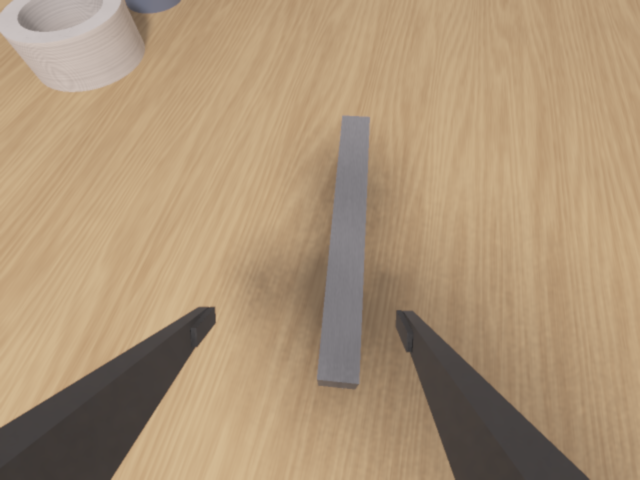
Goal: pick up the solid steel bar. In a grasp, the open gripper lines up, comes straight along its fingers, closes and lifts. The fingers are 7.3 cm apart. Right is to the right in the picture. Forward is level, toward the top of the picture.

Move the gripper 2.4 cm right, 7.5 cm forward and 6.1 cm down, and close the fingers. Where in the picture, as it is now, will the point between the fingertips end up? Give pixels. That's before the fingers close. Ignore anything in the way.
(348, 232)

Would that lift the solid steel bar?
Yes.

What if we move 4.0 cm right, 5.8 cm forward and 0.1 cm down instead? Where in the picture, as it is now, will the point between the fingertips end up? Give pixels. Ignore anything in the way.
(390, 200)

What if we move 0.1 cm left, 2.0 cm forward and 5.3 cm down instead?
(310, 308)

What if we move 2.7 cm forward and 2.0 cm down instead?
(308, 273)

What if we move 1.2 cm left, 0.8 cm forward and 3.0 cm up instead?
(263, 269)
